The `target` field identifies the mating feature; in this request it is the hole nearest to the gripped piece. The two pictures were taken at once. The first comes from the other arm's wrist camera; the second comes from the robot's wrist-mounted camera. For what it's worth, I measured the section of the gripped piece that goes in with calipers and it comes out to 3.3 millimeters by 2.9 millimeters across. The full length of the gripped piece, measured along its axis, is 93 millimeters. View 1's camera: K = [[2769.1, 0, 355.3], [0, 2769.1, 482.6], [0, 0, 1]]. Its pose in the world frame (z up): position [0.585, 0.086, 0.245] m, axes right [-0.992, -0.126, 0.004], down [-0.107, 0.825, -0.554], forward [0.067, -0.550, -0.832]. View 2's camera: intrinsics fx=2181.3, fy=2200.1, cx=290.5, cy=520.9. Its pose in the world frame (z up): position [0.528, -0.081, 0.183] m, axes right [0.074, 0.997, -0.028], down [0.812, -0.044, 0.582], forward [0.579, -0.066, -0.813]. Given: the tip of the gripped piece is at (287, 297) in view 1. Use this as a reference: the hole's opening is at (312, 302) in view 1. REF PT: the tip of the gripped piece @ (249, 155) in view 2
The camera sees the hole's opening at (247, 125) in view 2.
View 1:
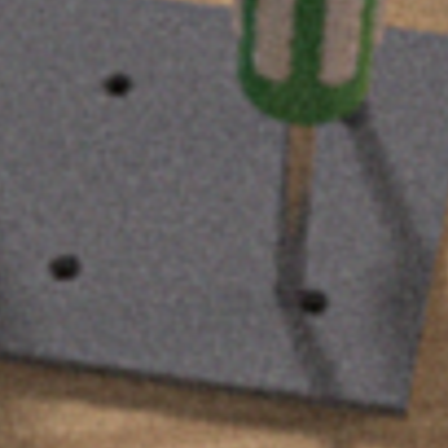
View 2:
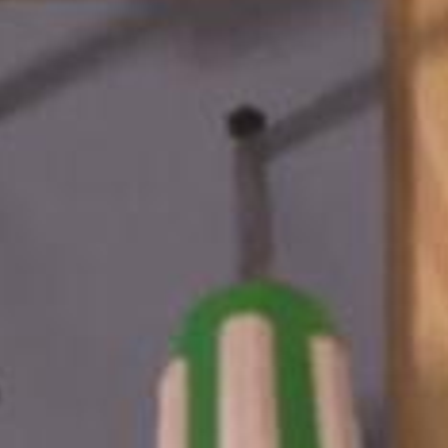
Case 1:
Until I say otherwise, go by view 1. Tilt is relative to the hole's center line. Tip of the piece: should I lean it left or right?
Right.
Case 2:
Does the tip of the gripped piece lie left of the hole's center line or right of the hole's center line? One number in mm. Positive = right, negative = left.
-2.7
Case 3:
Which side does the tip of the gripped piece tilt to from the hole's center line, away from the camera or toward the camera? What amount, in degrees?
away, 4°
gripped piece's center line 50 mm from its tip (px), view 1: (309, 4)
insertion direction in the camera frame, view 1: [0.00, 0.55, 0.83]
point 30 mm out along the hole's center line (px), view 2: (230, 294)
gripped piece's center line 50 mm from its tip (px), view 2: (260, 427)
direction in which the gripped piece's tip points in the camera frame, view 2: [-0.03, -0.52, 0.85]
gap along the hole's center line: 0.3 mm
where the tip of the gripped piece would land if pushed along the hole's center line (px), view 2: (249, 154)
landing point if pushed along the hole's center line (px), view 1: (287, 298)
